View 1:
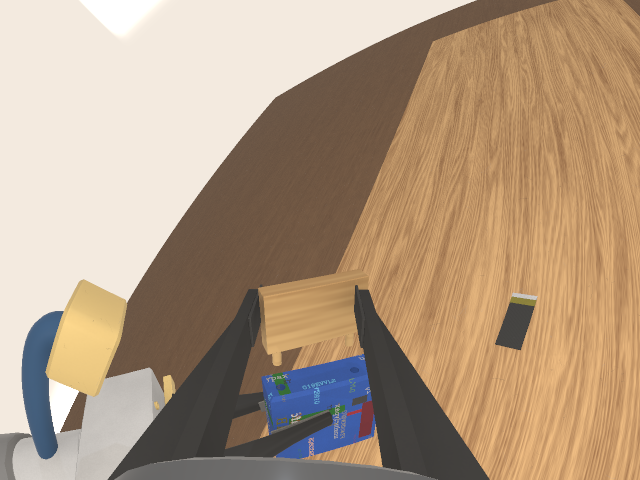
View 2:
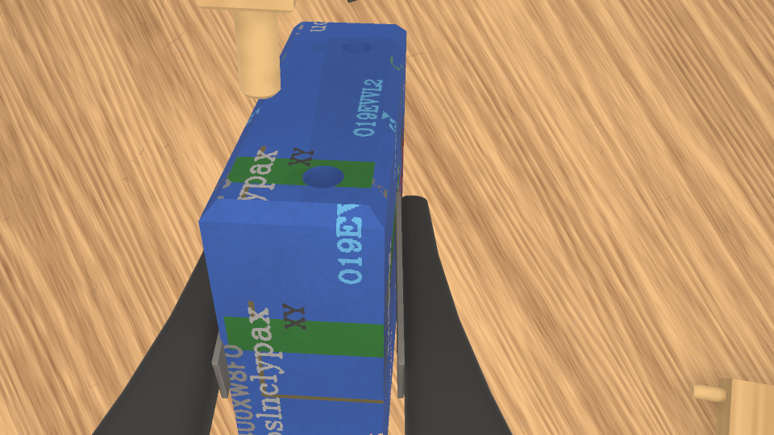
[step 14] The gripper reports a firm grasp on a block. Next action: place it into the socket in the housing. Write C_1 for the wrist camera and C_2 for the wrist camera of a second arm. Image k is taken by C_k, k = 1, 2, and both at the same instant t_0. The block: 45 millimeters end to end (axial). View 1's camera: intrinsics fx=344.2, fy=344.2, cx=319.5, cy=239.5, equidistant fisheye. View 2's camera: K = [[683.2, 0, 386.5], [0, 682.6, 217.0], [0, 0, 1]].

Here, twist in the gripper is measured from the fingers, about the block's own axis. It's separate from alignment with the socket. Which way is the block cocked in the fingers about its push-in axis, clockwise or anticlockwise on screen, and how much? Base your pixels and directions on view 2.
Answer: anticlockwise, 24.5°
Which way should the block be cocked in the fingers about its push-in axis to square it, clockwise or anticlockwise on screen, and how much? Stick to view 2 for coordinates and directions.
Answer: clockwise, 24.5°
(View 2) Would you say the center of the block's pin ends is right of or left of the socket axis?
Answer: left
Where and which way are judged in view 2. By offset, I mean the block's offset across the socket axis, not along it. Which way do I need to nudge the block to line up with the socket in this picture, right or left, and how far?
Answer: Right, 8.2 mm
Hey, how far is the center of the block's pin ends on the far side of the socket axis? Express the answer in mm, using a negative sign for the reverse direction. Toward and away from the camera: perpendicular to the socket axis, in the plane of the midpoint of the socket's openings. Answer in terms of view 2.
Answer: 2.0
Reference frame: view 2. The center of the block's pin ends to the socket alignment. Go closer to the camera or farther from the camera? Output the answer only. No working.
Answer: closer
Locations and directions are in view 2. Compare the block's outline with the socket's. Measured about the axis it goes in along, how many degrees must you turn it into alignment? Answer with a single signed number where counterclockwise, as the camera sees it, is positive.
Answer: -4.3 degrees
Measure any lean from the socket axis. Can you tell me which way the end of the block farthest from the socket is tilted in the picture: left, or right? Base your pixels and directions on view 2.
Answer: Right
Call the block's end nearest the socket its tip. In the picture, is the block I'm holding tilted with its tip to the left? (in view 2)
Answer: Yes
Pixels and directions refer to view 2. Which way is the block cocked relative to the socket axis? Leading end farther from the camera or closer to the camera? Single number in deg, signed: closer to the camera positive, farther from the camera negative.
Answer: -0.4
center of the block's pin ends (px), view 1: (314, 354)
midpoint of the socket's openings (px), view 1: (318, 378)
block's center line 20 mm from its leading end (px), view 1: (314, 324)
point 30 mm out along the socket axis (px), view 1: (318, 333)
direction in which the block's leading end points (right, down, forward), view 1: [-0.02, 0.93, 0.36]
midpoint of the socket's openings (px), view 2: (342, 101)
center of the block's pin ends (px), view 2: (281, 27)
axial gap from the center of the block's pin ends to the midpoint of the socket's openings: 10.7 mm
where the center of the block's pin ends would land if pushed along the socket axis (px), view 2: (287, 97)
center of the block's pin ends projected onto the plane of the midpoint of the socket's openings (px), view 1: (314, 369)
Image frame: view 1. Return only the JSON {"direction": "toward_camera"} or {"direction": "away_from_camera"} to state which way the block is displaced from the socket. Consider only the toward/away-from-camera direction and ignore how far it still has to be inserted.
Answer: {"direction": "away_from_camera"}
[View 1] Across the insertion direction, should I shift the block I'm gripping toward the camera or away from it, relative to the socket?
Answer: I should shift it toward the camera.
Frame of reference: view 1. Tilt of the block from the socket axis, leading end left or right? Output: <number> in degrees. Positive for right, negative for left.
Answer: -0.9
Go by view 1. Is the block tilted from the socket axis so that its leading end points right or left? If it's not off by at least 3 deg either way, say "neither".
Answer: neither
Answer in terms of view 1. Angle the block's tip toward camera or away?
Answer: toward
